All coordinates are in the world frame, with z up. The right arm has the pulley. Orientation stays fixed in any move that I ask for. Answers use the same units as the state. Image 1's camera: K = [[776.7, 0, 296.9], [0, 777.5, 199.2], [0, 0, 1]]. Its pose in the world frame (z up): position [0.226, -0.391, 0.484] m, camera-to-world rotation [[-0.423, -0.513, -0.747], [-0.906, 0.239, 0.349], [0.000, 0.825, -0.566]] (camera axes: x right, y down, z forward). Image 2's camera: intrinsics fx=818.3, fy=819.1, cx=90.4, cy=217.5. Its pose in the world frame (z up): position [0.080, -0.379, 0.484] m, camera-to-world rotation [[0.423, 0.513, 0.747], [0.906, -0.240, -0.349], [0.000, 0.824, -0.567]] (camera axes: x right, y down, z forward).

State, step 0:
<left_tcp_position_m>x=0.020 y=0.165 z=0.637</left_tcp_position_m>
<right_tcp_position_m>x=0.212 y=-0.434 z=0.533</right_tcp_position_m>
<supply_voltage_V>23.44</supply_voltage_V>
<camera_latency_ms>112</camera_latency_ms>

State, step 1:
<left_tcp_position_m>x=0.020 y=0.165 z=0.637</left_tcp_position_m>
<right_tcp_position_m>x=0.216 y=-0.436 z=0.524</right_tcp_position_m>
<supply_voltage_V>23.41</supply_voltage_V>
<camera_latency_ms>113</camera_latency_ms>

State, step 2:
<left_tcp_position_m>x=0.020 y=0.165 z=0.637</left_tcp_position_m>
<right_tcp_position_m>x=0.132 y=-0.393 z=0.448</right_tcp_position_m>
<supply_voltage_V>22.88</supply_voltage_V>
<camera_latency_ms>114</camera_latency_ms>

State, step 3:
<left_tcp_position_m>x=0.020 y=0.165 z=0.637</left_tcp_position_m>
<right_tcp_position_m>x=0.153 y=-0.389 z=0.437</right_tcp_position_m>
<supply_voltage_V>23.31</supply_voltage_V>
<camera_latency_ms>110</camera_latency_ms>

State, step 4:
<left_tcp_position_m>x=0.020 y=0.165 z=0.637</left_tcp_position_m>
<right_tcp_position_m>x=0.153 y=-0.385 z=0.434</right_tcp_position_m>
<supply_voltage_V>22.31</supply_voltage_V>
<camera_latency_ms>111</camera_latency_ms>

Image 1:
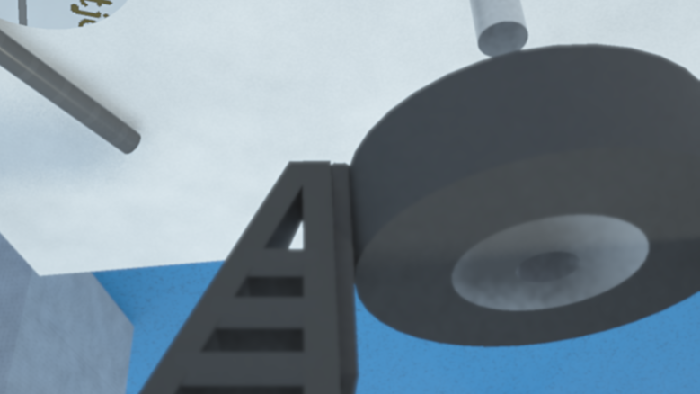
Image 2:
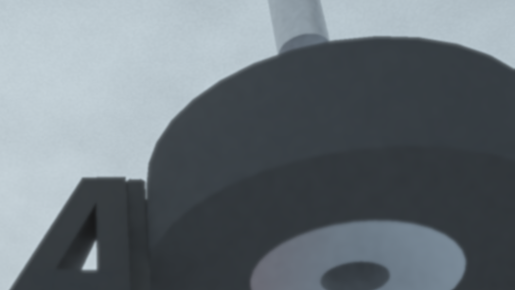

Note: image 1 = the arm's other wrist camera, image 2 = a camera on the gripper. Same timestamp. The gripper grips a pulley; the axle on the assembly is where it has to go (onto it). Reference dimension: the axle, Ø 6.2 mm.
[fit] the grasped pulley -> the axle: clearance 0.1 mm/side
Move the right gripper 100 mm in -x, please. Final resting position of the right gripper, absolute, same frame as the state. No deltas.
x=0.053 y=-0.385 z=0.434
